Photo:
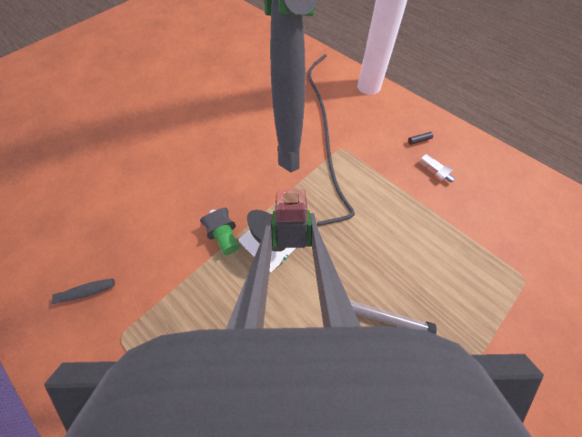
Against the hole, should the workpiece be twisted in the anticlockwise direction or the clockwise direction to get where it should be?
clockwise
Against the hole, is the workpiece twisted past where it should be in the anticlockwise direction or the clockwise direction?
anticlockwise
